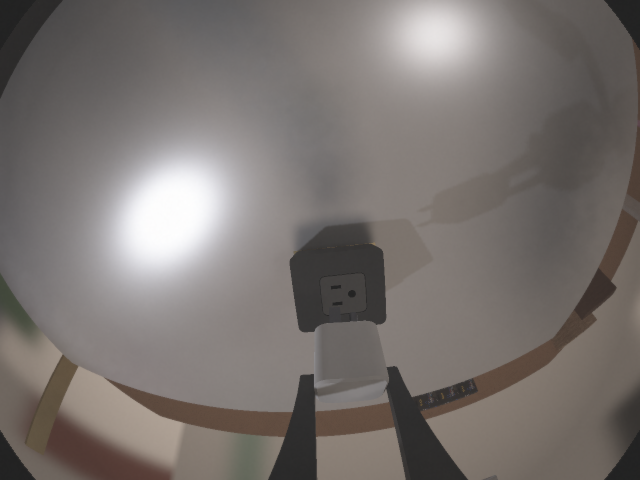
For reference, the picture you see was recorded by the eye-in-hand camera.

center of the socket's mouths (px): (343, 294)
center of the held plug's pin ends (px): (343, 314)
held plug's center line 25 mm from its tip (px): (346, 348)
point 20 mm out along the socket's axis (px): (346, 304)
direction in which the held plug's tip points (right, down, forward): [-0.01, -0.47, 0.88]
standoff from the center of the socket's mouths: 31.8 mm
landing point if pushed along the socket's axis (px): (340, 297)
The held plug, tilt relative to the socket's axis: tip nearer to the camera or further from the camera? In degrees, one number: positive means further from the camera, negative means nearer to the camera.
-23
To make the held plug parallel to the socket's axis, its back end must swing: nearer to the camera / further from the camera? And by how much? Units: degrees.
nearer, 23°
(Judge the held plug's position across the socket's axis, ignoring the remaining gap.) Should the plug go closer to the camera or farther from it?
Closer
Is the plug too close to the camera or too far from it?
Too far
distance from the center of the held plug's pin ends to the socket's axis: 3.4 mm
